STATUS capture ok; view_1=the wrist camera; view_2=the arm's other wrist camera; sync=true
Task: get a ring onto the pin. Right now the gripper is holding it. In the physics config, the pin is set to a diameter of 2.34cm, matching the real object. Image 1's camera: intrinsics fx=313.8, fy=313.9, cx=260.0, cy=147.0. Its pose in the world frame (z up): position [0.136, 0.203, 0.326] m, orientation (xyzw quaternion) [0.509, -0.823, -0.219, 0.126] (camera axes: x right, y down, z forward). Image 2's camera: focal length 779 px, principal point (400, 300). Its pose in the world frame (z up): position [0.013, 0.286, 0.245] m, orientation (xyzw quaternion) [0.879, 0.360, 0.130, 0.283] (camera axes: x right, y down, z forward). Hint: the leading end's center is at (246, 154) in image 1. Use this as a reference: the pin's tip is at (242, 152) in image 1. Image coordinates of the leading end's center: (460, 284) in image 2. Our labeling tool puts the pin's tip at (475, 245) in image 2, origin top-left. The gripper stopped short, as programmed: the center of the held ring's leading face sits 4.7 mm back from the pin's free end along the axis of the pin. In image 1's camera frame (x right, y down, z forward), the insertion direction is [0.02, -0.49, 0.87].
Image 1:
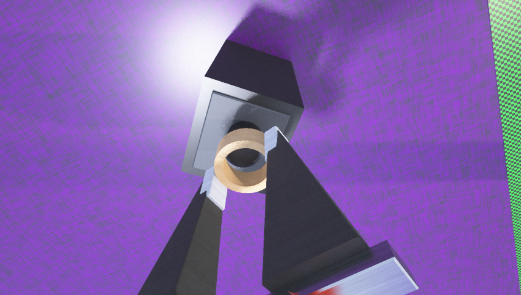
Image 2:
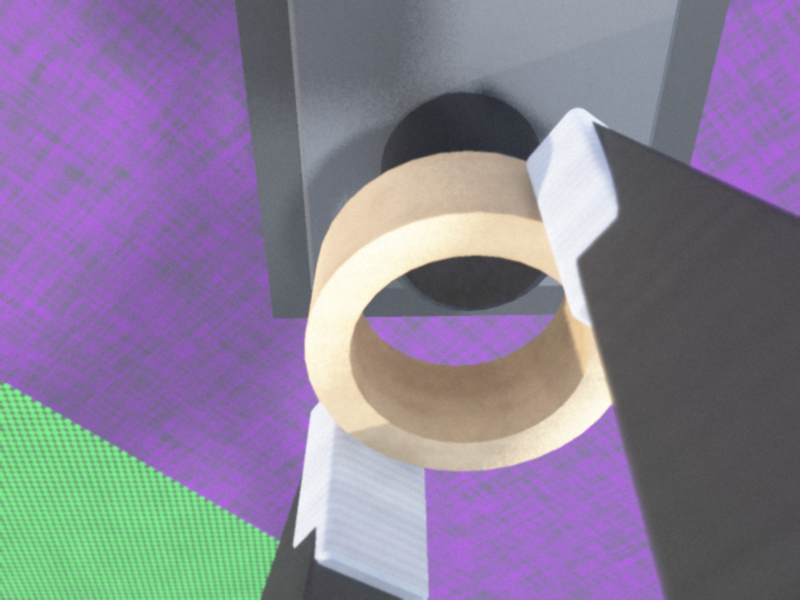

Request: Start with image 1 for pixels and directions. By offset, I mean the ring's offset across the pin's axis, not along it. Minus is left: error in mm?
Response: 2.6 mm

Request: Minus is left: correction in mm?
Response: -2.6 mm

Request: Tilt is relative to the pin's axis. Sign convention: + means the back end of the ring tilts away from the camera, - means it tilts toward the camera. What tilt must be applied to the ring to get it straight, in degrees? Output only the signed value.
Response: -2

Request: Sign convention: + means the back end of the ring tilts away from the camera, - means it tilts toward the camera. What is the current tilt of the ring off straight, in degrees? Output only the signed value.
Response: +2

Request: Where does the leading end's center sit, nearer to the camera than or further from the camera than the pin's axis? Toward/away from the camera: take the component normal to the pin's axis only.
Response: nearer

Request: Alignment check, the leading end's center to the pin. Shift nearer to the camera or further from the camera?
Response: further

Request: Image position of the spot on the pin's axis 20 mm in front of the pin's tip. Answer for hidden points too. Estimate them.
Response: (240, 171)

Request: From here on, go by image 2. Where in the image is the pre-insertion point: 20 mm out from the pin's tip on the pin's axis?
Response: (495, 349)

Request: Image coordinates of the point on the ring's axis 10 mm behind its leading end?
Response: (466, 334)

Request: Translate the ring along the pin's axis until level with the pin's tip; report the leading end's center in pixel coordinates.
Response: (457, 262)

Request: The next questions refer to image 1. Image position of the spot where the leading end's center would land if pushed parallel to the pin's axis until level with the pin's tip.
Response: (247, 150)
